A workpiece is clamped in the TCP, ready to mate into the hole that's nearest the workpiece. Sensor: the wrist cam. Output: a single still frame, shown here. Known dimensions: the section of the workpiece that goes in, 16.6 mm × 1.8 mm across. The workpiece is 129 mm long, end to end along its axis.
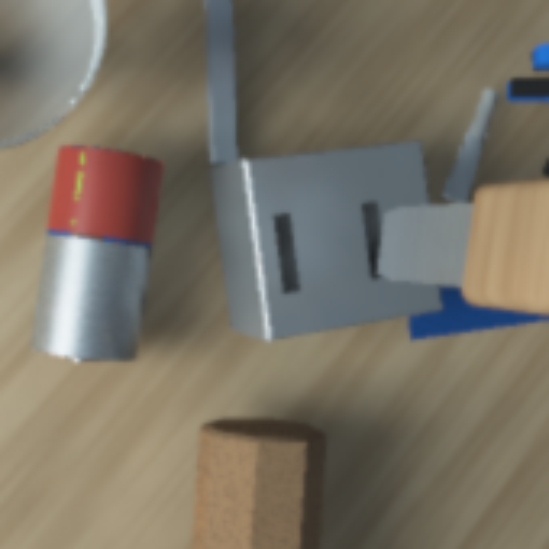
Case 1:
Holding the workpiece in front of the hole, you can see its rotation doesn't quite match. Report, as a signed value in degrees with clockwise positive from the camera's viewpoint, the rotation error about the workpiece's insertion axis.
+16 degrees
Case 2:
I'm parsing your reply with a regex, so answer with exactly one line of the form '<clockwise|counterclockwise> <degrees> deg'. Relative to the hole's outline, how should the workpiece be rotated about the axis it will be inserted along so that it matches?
counterclockwise 16 deg
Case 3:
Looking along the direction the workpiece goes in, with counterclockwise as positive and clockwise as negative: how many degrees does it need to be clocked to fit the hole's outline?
16°
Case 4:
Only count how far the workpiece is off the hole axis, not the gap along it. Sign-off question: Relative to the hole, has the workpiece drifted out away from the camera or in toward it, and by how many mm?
In toward the camera, 4.8 mm
